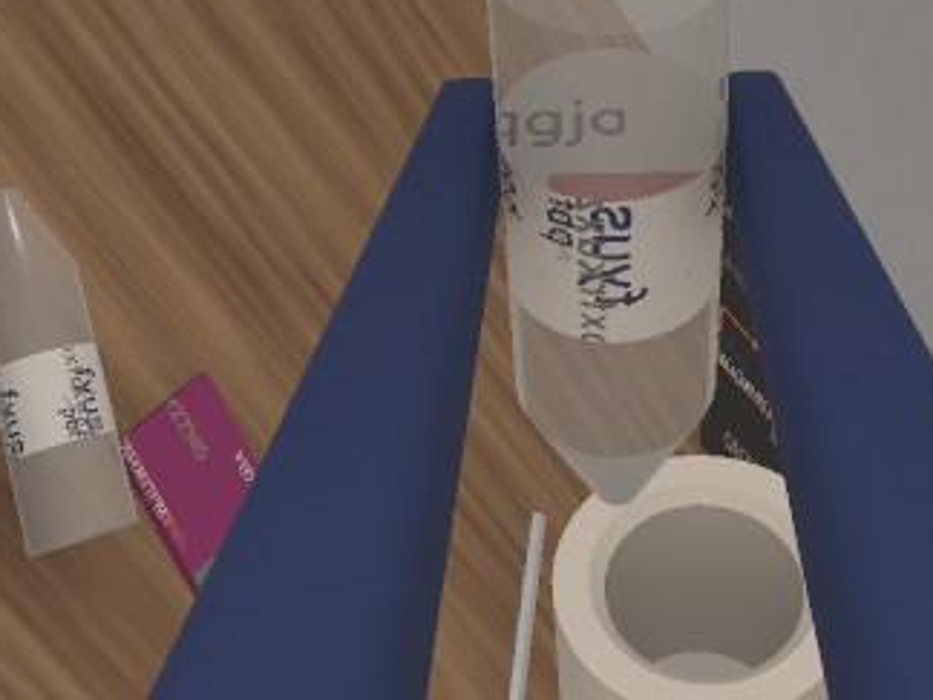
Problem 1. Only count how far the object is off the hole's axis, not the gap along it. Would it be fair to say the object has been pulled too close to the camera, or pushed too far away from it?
pushed
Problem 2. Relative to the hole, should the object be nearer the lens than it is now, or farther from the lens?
Nearer
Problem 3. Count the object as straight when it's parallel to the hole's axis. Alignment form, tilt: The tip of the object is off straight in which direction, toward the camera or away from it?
The tip is off straight by 2° away from the camera.
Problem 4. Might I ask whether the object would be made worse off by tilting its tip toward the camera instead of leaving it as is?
No
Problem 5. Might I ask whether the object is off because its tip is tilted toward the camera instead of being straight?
No
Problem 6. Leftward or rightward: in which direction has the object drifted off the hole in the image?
Leftward
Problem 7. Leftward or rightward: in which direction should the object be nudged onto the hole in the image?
Rightward
